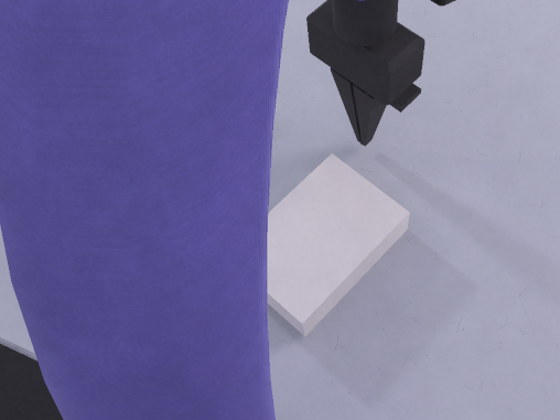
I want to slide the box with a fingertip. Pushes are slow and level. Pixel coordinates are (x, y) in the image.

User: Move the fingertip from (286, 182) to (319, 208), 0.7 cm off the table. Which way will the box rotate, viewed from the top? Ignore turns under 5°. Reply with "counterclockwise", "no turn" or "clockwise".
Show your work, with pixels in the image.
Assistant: In the image, it goes mostly right.
The center of mass is at (319, 241).
The push's line passes above the center of mass.
Pushing right, above the center of mass, turns it clockwise.
Answer: clockwise
